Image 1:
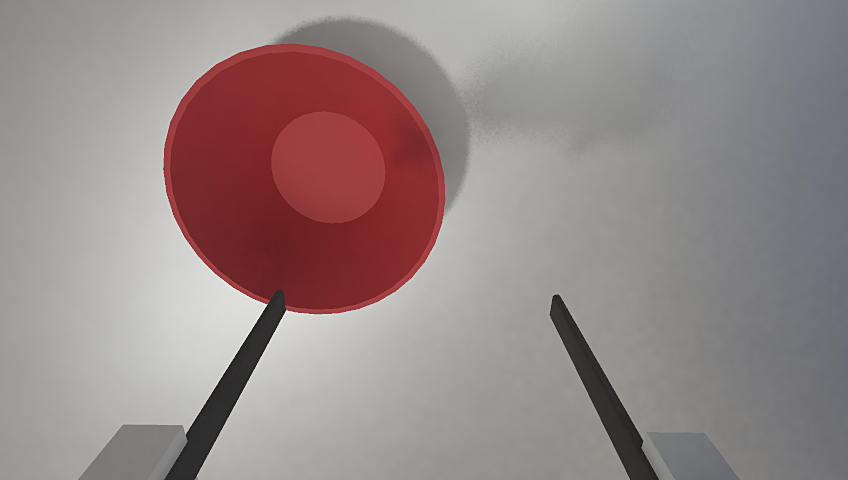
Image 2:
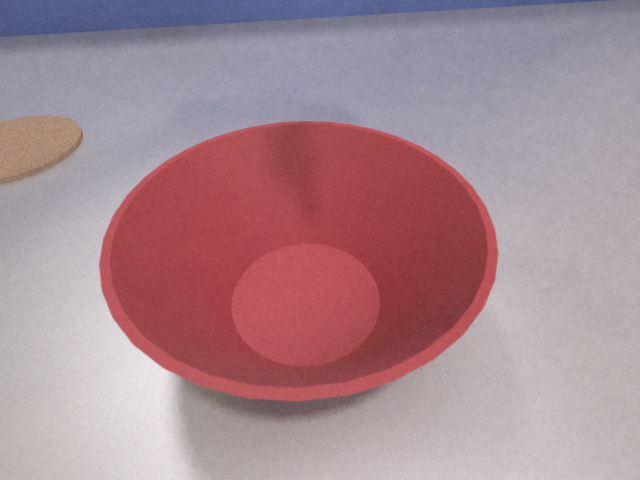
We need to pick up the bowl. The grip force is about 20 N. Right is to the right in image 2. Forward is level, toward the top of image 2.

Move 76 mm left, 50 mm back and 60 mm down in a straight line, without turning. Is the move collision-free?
Yes.
